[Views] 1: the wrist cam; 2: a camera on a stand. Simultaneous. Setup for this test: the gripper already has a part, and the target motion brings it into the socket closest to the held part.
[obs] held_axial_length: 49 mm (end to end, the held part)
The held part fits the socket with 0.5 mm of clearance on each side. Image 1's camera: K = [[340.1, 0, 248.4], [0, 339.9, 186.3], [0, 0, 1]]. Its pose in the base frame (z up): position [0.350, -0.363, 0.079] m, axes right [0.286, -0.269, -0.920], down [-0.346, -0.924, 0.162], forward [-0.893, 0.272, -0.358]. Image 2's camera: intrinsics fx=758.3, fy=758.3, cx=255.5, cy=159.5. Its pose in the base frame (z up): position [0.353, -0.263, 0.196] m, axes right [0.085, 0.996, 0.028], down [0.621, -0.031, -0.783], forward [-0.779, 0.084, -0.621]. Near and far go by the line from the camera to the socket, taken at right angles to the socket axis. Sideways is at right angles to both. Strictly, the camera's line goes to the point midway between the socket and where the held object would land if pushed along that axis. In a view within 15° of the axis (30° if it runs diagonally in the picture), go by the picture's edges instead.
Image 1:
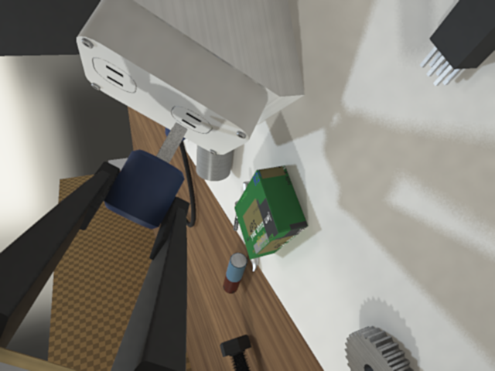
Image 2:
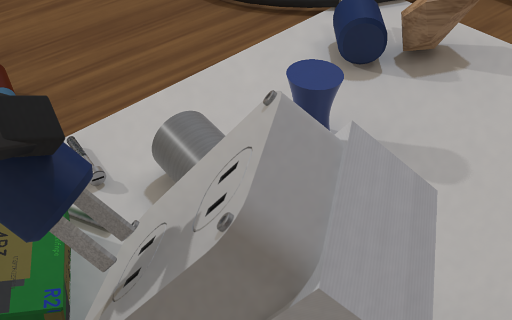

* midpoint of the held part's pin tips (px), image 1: (179, 128)
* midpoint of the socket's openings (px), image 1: (191, 120)
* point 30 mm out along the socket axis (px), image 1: (163, 173)
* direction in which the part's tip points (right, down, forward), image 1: [0.44, -0.88, 0.16]
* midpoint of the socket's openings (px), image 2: (139, 261)
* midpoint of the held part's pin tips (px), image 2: (120, 250)
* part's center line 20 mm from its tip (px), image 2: (62, 204)
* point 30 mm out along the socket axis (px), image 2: (50, 199)
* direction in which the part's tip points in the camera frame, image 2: [0.74, 0.63, 0.21]
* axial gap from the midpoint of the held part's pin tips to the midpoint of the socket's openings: 7.2 mm
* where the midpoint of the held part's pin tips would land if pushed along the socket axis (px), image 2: (141, 265)
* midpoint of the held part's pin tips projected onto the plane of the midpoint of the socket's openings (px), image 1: (186, 115)

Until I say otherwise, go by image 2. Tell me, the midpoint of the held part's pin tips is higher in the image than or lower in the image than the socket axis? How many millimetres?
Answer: 0.6 mm lower

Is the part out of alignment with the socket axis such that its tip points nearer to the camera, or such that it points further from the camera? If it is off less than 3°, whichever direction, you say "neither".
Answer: neither

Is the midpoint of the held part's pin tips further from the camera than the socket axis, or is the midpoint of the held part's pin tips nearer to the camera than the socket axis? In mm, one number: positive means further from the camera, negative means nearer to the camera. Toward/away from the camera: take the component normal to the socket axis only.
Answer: -4.9

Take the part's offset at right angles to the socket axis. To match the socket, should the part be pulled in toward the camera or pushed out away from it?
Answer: Pushed out
